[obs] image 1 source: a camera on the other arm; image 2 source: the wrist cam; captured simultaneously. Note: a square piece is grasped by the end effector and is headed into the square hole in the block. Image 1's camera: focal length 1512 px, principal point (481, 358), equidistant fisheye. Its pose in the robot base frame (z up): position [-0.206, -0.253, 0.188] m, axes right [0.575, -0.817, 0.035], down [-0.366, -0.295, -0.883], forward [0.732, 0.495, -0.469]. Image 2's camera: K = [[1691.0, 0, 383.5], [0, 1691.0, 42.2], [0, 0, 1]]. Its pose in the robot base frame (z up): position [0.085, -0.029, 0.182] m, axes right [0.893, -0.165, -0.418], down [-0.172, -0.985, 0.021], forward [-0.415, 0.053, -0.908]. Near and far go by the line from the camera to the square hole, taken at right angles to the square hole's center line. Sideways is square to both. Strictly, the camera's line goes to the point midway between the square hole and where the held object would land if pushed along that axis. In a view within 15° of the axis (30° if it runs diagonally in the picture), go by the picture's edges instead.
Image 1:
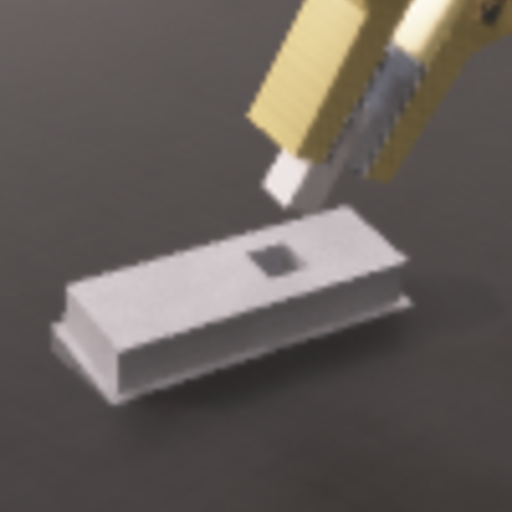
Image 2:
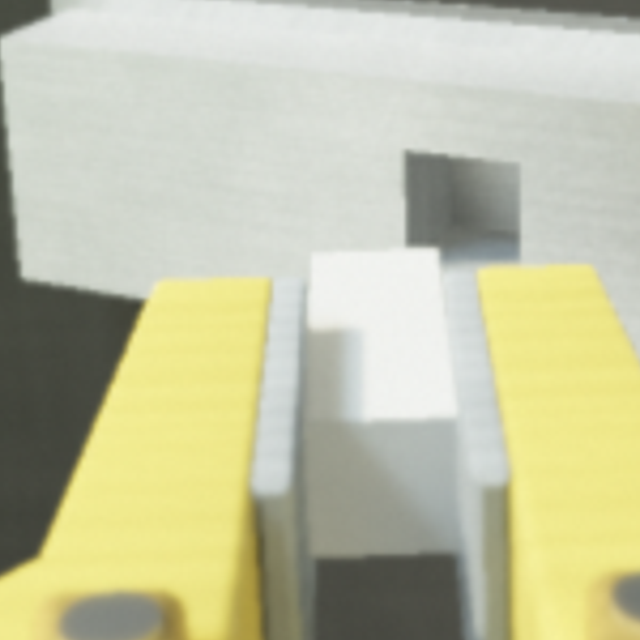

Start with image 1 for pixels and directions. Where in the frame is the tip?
(289, 200)

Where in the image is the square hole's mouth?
(277, 260)

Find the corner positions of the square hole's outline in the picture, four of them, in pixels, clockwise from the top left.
(245, 253), (284, 241), (310, 266), (270, 278)

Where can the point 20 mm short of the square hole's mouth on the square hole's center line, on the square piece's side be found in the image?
(287, 187)

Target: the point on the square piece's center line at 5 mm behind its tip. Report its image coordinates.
(299, 181)

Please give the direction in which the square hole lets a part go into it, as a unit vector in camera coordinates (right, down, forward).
[-0.18, 0.77, 0.61]

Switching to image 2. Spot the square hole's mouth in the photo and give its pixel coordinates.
(461, 215)

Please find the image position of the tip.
(376, 308)

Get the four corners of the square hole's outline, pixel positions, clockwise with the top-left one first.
(402, 149), (520, 163), (521, 282), (406, 265)

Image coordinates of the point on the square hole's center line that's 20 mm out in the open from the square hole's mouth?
(362, 303)

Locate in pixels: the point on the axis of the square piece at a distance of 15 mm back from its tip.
(379, 397)

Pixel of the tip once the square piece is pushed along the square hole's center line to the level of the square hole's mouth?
(460, 231)

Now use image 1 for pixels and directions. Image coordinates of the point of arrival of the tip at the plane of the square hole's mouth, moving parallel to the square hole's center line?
(280, 263)

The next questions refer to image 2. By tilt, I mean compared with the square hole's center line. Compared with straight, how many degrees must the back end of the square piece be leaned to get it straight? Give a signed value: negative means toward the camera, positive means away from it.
+19°

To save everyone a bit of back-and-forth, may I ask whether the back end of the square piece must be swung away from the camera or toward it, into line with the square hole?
Away

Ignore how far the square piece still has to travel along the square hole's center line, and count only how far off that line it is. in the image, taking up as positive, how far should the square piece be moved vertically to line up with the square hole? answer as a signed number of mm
+1.0 mm

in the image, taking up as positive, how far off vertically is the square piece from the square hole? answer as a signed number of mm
-1.0 mm

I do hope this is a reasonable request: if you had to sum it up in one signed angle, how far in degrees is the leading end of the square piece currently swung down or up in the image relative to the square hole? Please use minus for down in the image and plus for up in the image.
+18°

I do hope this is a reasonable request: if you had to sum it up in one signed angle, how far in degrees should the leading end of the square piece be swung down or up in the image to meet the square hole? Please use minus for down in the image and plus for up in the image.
-18°

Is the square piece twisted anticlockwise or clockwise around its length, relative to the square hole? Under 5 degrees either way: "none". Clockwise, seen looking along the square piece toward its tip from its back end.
none

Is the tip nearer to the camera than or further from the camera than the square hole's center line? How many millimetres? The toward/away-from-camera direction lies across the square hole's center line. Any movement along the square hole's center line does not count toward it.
Further, 1.1 mm

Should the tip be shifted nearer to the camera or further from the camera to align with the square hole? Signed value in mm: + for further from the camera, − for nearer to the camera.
-1.1
